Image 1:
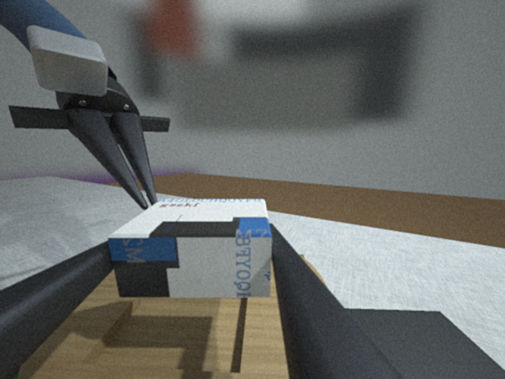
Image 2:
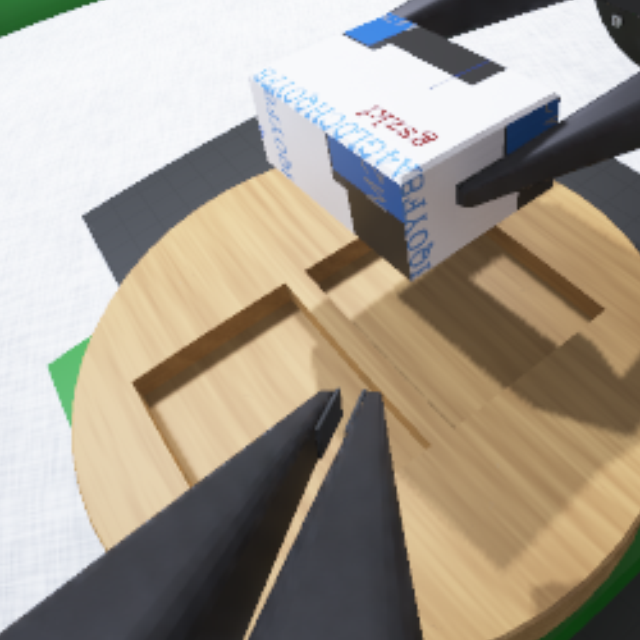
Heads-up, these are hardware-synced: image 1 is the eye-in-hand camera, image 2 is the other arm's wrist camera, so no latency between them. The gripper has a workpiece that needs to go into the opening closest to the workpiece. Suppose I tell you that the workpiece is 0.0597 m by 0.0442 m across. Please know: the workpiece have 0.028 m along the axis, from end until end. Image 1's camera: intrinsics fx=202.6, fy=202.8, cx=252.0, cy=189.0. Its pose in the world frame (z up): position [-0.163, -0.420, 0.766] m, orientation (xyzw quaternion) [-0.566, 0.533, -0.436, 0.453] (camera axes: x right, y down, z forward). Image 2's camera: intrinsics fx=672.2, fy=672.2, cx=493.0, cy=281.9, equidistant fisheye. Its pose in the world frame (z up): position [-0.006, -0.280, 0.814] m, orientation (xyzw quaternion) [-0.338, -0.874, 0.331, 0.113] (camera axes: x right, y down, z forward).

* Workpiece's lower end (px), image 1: (207,265)
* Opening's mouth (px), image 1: (183,316)
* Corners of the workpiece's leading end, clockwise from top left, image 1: (166,243), (262,243), (267,297), (123,297)
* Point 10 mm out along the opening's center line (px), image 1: (181,300)
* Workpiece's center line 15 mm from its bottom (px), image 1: (205,238)
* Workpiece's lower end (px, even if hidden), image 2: (403,175)
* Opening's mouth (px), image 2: (447,289)
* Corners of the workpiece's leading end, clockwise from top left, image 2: (273,163), (397,99), (546,190), (412,280)
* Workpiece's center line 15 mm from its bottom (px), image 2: (398,125)
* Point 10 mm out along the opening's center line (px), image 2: (445,264)
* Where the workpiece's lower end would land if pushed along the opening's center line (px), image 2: (416,260)
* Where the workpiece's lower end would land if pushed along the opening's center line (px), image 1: (209,318)

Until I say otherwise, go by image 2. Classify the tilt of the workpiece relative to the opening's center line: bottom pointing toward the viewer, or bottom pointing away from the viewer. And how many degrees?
Toward, 1°

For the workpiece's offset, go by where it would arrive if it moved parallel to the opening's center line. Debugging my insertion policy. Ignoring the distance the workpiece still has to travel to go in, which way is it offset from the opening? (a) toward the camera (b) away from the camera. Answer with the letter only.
b

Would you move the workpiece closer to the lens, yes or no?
Yes

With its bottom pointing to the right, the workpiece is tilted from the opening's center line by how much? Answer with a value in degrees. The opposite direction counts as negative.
-2

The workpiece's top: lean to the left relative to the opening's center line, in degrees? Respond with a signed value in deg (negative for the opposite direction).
-2

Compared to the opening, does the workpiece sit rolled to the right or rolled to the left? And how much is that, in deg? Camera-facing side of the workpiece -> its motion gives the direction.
Right, 3°

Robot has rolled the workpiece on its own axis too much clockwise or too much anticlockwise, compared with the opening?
anticlockwise
